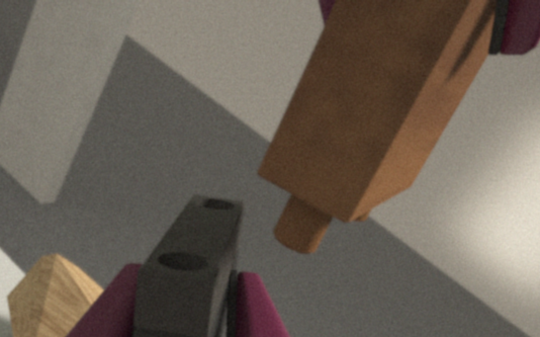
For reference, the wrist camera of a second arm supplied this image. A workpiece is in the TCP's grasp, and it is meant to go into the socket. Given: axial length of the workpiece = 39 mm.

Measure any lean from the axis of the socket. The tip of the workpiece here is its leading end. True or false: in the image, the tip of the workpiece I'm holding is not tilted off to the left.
False
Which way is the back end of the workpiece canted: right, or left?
It's canted right.
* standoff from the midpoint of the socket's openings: 3 mm
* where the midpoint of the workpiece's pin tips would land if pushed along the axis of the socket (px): [320, 244]
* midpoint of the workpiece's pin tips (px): [324, 227]
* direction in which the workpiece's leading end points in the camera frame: [-0.37, 0.82, 0.44]
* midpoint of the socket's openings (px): [201, 228]
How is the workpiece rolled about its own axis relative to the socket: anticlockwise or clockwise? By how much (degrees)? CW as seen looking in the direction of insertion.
18 degrees clockwise
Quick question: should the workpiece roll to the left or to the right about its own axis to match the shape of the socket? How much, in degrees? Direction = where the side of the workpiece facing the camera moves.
18 degrees right
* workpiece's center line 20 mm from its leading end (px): [386, 110]
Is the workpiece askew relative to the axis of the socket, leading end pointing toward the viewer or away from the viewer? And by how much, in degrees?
1 degree away
